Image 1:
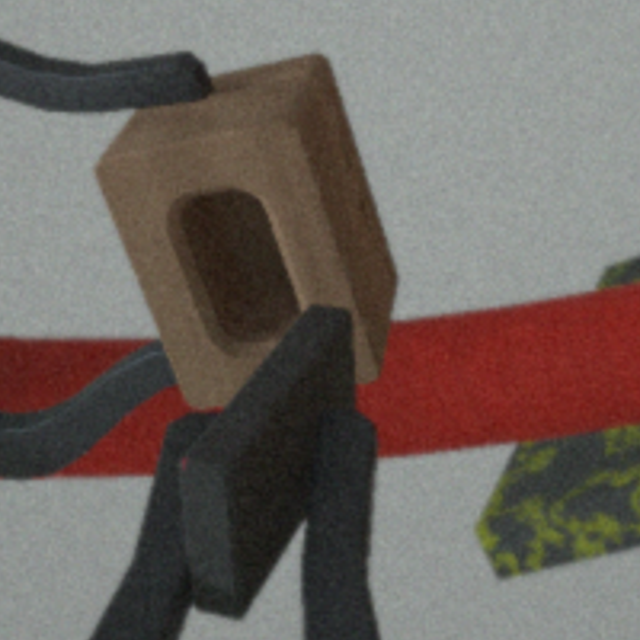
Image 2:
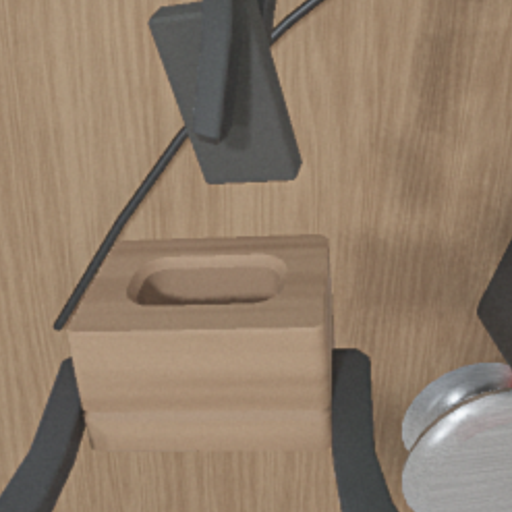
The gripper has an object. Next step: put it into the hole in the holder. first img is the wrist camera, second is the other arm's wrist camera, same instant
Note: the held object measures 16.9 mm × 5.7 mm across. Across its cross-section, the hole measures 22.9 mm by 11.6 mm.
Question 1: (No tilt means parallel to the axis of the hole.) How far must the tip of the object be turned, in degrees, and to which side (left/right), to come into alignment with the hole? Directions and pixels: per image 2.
11 degrees, left

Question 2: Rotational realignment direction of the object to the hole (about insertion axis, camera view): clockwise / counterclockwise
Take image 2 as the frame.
counterclockwise

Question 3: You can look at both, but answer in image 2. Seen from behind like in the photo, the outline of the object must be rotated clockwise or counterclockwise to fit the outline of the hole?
counterclockwise

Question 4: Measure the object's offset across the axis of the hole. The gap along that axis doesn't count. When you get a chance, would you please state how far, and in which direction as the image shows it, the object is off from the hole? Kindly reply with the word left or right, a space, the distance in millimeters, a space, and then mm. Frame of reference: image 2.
right 10 mm

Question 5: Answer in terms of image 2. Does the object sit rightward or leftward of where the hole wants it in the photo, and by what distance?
Rightward, 10 mm

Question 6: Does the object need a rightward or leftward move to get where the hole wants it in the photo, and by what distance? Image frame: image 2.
Leftward, 10 mm

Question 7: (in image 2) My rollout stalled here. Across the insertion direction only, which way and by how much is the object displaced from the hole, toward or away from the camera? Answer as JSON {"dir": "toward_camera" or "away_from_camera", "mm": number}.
{"dir": "away_from_camera", "mm": 11}

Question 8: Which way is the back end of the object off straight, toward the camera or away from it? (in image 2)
Toward the camera, by 9°.

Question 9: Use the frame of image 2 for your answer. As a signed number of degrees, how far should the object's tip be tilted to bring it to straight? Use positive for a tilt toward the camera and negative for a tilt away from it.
+9°

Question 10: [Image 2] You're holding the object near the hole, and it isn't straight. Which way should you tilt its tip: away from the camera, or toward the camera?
toward
